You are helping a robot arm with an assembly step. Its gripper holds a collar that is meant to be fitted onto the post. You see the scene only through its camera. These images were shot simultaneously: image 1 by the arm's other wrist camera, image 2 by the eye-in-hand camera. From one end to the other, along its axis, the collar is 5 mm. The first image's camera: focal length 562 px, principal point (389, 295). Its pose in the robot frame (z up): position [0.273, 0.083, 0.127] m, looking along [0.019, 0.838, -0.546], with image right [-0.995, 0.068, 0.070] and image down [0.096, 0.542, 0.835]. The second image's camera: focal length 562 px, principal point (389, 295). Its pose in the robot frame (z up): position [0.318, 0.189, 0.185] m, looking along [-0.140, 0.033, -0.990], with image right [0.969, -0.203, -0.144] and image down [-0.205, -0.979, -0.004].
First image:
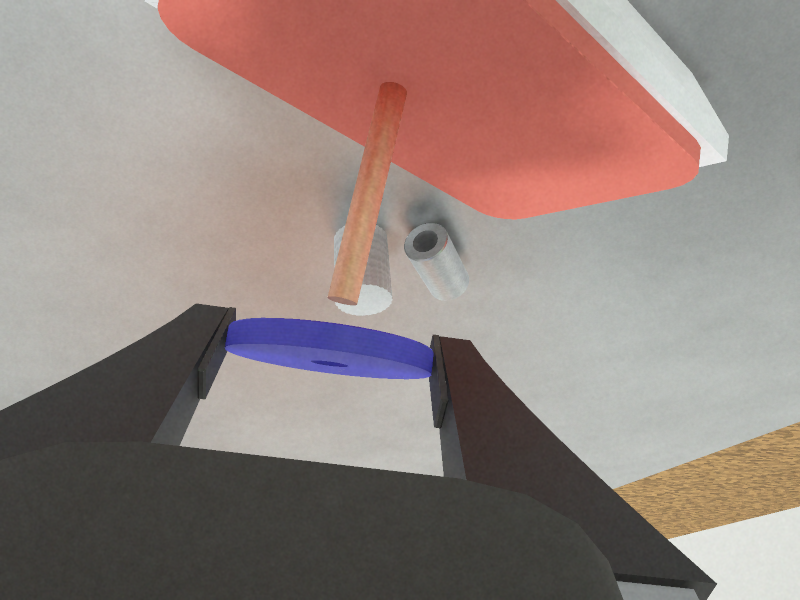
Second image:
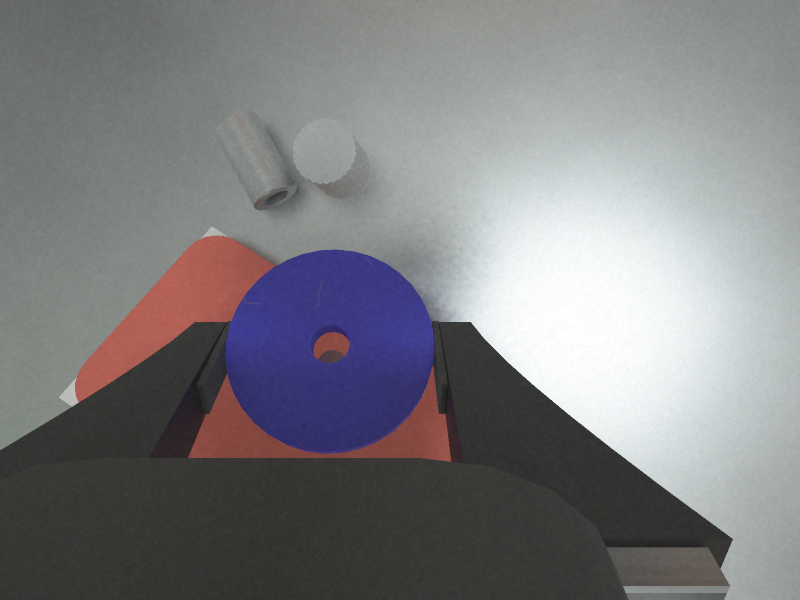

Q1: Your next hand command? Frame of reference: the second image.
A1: Tilt the collar's rear end 6° to the right, pivoting on its leading end. Move the collar 0.6 mm toward the viewer. Then push it straight on.
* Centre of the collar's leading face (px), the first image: (332, 340)
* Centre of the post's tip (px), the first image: (342, 300)
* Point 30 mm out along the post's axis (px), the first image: (307, 446)
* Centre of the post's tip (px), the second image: (332, 363)
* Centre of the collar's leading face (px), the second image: (332, 350)
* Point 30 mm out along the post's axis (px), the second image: (332, 318)
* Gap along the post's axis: 8.5 mm
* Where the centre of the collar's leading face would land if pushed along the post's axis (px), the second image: (332, 361)
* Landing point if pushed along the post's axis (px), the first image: (342, 301)
